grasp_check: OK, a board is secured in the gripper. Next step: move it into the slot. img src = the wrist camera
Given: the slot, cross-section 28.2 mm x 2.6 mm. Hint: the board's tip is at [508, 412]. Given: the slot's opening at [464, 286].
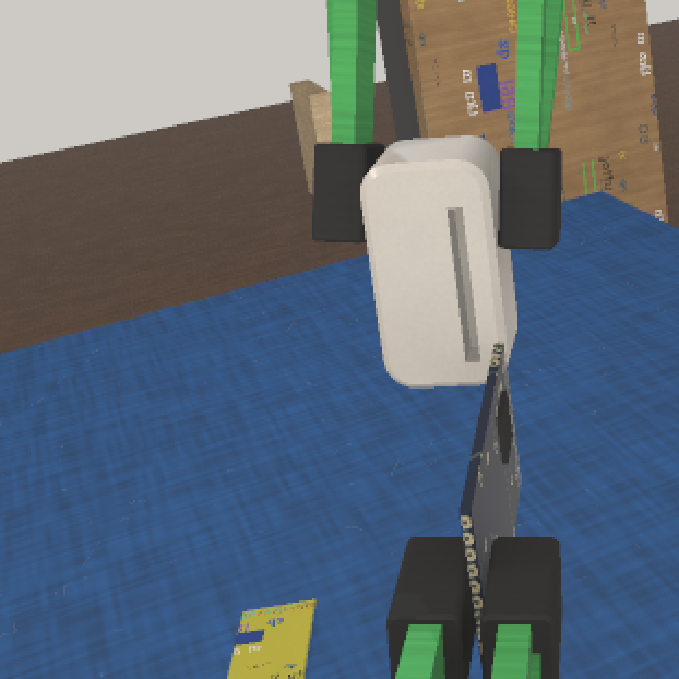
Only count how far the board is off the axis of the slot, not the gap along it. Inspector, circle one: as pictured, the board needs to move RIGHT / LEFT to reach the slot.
Left
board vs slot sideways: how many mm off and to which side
13.7 mm, right
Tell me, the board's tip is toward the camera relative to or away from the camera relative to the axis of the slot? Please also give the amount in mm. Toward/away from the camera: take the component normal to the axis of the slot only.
20.1 mm away
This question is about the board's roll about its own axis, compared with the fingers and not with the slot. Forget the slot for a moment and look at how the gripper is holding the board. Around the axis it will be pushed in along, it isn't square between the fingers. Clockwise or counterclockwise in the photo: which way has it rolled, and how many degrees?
counterclockwise, 4 degrees
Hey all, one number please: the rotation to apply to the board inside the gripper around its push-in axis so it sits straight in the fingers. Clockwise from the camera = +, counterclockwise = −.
4°
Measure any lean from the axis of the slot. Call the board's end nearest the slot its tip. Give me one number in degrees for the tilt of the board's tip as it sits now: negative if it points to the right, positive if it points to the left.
+2°
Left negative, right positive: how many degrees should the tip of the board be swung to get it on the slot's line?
2°
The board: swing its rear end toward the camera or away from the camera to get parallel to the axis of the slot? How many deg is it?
0°
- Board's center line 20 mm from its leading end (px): [497, 476]
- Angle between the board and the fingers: 0°
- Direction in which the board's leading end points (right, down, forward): [0.04, -0.29, 0.96]
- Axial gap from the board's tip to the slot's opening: 0.4 mm
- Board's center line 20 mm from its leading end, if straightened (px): [492, 474]
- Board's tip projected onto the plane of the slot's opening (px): [508, 411]
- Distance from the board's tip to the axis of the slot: 24.3 mm
